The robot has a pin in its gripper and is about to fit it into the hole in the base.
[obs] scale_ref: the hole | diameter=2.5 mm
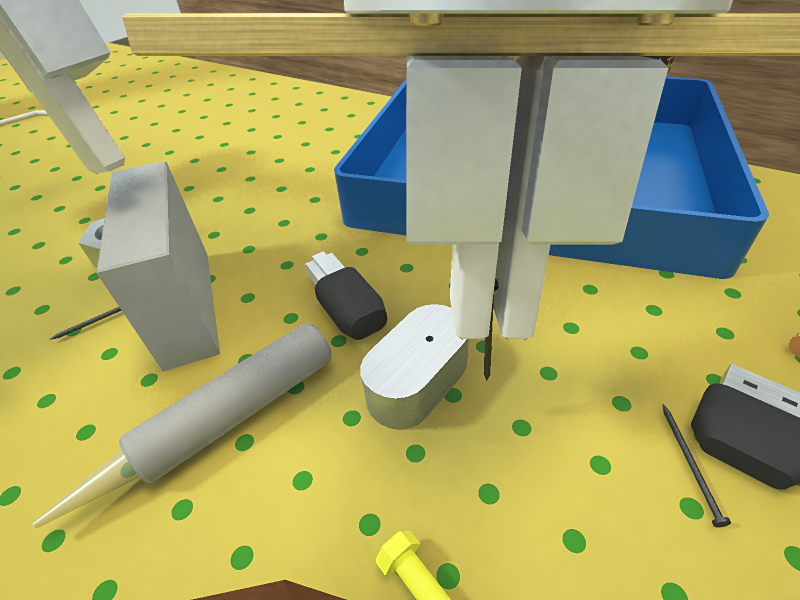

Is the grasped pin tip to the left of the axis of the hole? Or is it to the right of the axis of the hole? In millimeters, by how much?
17 mm right
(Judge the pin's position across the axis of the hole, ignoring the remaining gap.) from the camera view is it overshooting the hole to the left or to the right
to the right
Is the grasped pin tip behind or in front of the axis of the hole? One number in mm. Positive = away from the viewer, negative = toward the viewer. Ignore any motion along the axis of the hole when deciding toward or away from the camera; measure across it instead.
-15
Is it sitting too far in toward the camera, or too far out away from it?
Too far in toward the camera
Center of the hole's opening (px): (429,338)
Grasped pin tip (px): (486,380)
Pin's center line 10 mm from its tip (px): (487,355)
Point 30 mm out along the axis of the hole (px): (427,263)
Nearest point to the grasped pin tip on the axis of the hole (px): (429,336)
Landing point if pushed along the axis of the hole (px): (486,382)
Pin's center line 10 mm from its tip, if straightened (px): (489,357)
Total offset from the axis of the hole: 23 mm
